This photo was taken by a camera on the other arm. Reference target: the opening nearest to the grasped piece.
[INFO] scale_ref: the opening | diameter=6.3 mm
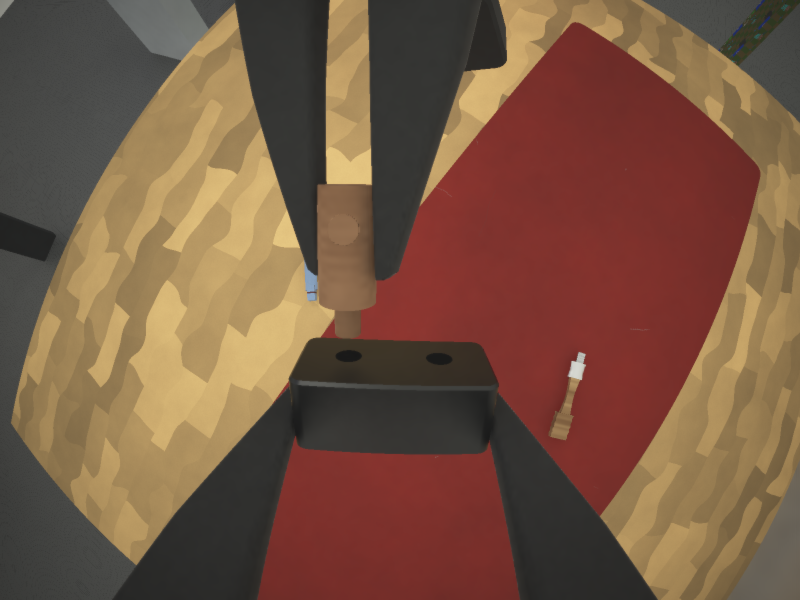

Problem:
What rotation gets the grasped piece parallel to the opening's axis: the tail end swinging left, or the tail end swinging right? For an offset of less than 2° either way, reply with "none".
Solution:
none
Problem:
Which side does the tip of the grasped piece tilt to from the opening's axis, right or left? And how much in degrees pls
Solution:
0°
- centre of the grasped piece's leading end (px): (348,333)
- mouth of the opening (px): (348,355)
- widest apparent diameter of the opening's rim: 27 px
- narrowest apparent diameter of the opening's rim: 12 px
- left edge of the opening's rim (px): (335,356)
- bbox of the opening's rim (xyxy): [335, 350, 362, 362]
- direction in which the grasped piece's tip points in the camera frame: [-0.04, 0.95, 0.31]
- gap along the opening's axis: 5.8 mm
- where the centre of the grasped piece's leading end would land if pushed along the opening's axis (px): (348,356)
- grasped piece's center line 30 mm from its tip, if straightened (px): (347,201)
